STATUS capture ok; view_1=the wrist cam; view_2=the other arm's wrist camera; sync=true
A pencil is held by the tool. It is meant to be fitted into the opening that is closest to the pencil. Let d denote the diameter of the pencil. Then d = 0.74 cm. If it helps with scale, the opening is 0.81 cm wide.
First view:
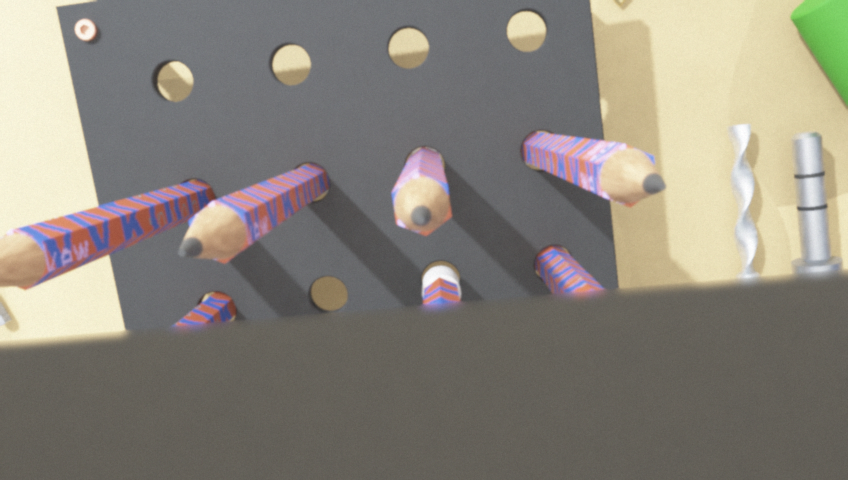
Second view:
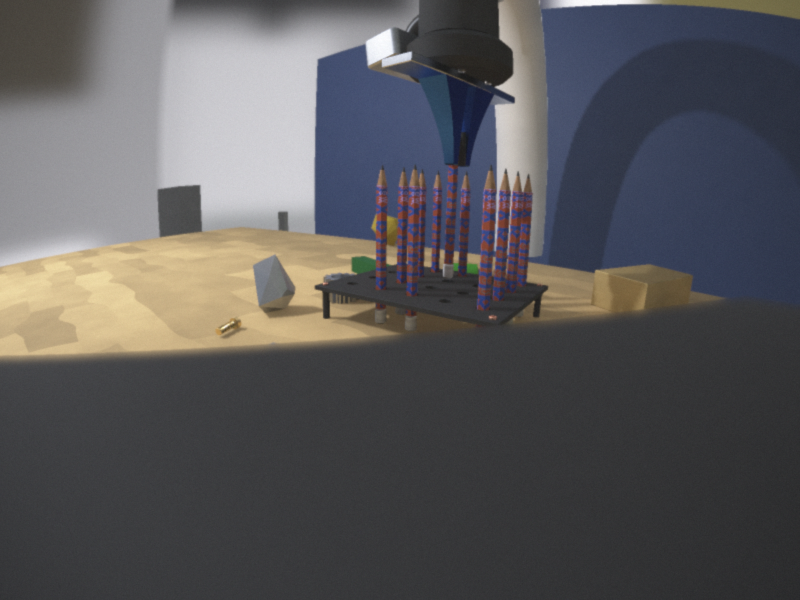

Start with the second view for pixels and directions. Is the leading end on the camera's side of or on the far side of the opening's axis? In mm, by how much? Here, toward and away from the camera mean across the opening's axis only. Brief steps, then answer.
The second view: leading end at (447, 277), opening at (447, 280)
The first view: leading end at (440, 282), opening at (440, 280)
Let g be the gap along the axis, d the offset away from the second view's camera, and s the offset to the right in the second view
s ≈ 0.0 mm
In the second view it looks 2.4 mm out along the axis: 0.97 g + 0.22 d = 2.4
In the first view it looks -0.1 mm across the axis (right is positive): 0.86 d + 0.51 s = -0.1
Solving: g = 2.5 mm, d = -0.1 mm
So: Camera's side, 0.1 mm

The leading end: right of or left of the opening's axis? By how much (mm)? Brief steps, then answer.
Leading end at (447, 277), opening at (447, 280)
Gap along the axis ≈ 2.5 mm
Pushed straight in, it lands at (447, 280)
Its miss has a component of 0.1 px left
Scale that way ≈ 1.39 px/mm
Offset = 0.1 / 1.39 = 0.1 mm
So: Left, 0.1 mm

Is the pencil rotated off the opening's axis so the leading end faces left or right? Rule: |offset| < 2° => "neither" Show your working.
Leading end at (447, 277)
50 mm back along its center line: (451, 207)
If it were straight, that would be at (450, 207)
The difference has a component of 0.8 px right
At about 1.44 px/mm, that's 0.8 / 1.44 = 0.6 mm
Its rear end leans asin(0.6 / 50) = 1° that way, so its leading end points left
So: neither

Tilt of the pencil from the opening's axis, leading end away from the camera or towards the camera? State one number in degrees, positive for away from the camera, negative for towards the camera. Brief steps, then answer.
If it were straight, the pencil would be seen about 78° from end-on
It's seen about 77° from end-on
Its rear end leans 78 - 77 = 1° towards the camera, so its leading end points away from the camera
So: 1

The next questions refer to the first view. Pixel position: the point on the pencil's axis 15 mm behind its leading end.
(442, 301)

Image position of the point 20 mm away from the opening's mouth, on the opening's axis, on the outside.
(442, 303)

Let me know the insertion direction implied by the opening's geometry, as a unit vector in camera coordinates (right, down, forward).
[0.00, -0.16, 0.99]

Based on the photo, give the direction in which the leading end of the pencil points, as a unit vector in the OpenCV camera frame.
[0.00, -0.18, 0.98]

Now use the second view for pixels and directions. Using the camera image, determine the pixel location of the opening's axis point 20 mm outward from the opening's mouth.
(449, 253)

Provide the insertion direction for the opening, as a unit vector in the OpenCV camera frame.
[-0.02, 0.96, 0.27]

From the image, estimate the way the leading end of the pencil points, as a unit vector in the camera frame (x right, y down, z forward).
[-0.03, 0.96, 0.28]

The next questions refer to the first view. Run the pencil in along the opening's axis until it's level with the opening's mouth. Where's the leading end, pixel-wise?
(440, 280)

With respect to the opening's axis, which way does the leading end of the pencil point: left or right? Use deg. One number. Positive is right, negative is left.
0

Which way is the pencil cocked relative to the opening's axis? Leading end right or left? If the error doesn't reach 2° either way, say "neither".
neither
